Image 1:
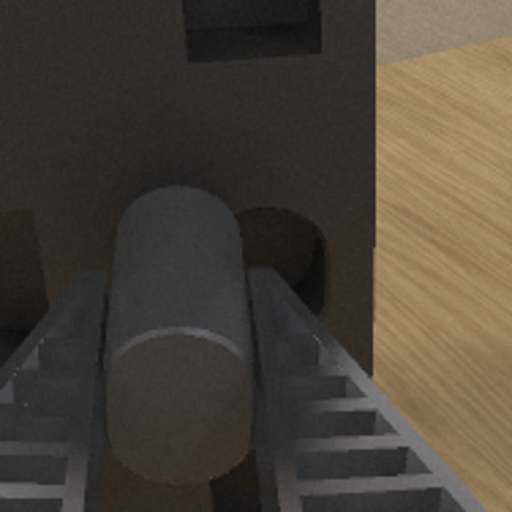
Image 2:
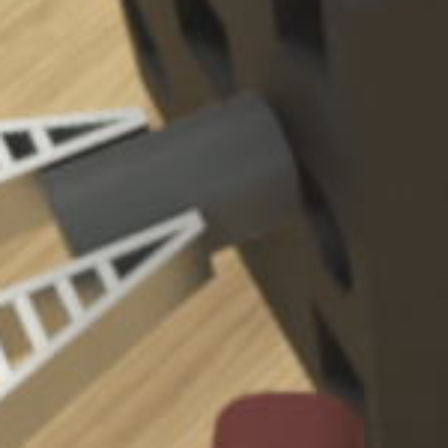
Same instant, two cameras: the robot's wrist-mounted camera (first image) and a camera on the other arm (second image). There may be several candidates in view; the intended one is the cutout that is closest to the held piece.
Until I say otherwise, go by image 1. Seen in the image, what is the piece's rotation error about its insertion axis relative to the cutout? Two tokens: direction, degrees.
clockwise 4

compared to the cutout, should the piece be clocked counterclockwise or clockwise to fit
counterclockwise

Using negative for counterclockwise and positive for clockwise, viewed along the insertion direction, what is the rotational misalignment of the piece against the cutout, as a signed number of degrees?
+4°

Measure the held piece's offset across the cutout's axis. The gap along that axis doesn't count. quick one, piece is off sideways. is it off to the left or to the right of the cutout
to the left

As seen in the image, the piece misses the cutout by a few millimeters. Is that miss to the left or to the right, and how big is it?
To the left, 15.2 mm

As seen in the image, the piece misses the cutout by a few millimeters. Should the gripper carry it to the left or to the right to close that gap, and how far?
To the right, 15.2 mm

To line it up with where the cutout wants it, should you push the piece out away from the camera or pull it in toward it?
Push out

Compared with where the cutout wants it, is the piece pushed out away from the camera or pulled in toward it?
Pulled in

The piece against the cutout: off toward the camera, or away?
toward the camera
